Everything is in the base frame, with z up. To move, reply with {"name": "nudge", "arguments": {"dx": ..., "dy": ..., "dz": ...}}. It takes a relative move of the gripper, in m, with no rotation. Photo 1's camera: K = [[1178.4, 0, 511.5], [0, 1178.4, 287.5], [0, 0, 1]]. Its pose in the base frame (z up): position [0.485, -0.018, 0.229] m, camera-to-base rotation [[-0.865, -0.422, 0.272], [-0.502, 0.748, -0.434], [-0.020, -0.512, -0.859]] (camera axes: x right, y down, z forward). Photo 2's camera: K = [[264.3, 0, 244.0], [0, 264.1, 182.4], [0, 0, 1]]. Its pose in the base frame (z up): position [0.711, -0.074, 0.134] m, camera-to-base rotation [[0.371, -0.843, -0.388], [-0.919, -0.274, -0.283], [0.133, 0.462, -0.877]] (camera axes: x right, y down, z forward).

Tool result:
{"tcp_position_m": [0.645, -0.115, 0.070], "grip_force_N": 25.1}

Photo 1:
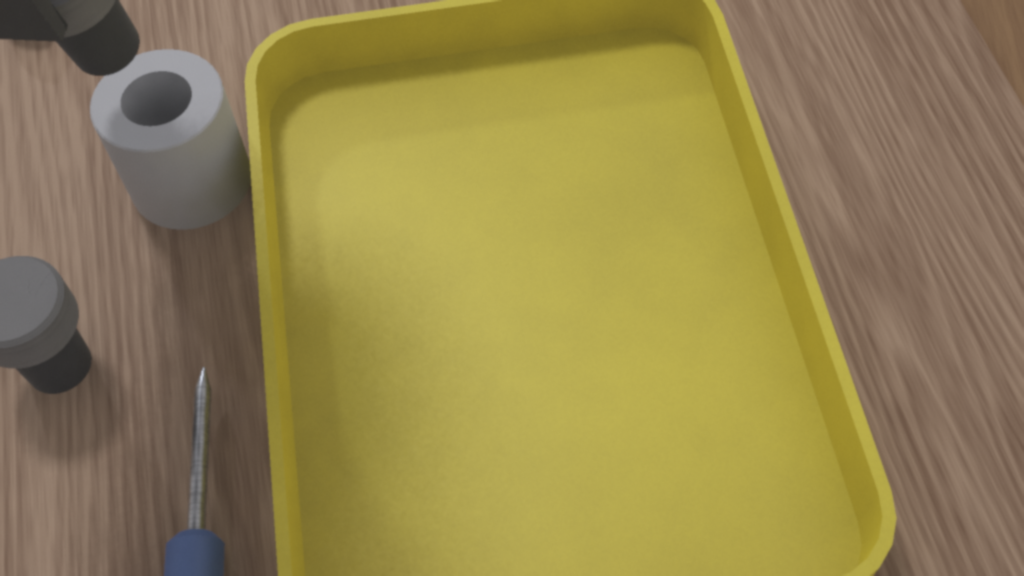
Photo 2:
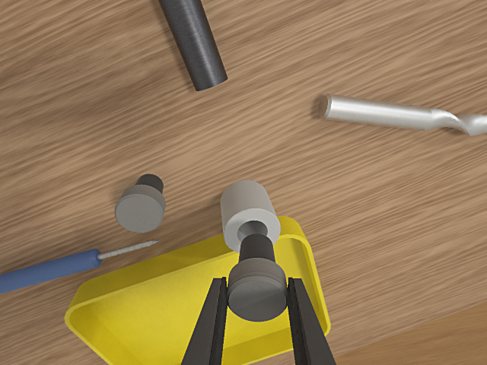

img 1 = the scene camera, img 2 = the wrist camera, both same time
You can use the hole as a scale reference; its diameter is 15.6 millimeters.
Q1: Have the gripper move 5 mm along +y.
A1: {"name": "nudge", "arguments": {"dx": 0.000, "dy": 0.005, "dz": 0.000}}

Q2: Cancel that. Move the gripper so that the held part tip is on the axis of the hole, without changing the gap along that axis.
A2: {"name": "nudge", "arguments": {"dx": -0.005, "dy": -0.003, "dz": 0.000}}

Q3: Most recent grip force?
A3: 25.1 N
